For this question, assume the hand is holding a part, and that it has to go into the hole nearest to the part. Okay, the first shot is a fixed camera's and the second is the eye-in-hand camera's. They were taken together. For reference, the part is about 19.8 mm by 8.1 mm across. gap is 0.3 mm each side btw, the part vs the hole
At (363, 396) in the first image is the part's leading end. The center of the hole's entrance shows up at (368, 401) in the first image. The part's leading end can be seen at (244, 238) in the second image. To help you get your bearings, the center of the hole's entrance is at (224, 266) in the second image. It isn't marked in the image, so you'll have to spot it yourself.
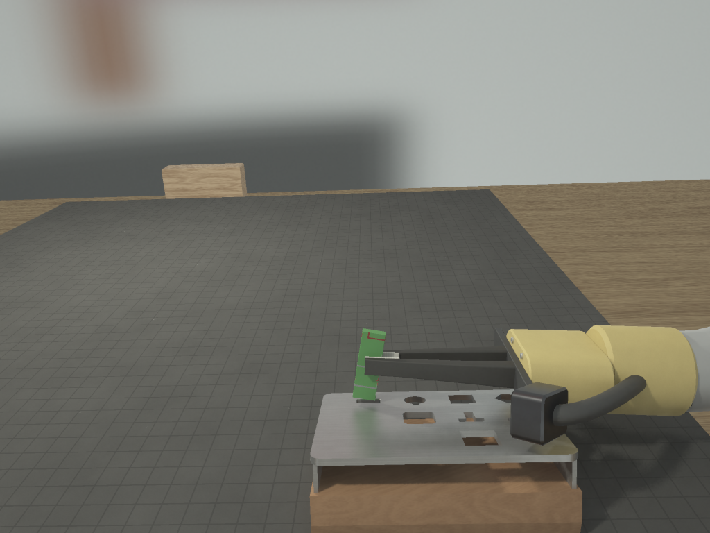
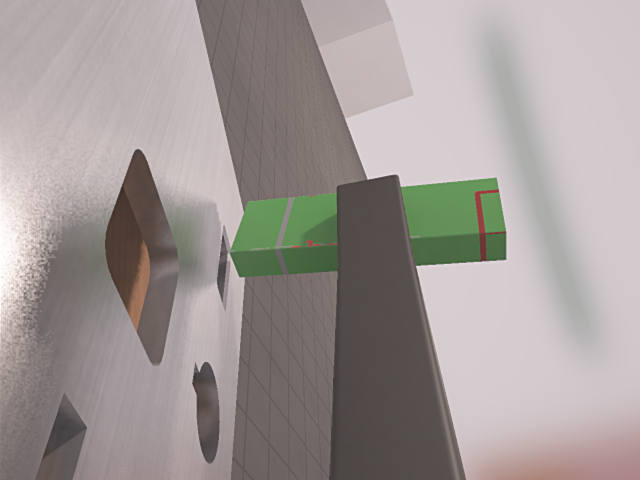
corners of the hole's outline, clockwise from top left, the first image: (356, 399), (379, 399), (380, 402), (356, 403)
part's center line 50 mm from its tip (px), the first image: (372, 342)
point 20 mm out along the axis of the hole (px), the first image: (367, 378)
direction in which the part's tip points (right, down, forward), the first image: [-0.14, 0.96, 0.23]
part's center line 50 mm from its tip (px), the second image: (454, 221)
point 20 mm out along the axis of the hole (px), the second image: (305, 258)
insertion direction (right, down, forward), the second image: [-0.99, 0.10, 0.03]
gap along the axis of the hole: 6 mm
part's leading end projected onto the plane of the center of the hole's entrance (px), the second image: (221, 240)
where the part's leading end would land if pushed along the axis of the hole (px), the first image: (364, 403)
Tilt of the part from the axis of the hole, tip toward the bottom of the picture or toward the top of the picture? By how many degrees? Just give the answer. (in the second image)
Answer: up, 1.4 degrees
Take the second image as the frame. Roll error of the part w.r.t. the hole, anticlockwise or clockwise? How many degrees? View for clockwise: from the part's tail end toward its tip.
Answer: clockwise, 1.4 degrees
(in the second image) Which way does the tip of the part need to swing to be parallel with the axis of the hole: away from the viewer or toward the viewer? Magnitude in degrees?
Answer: toward, 11.8 degrees
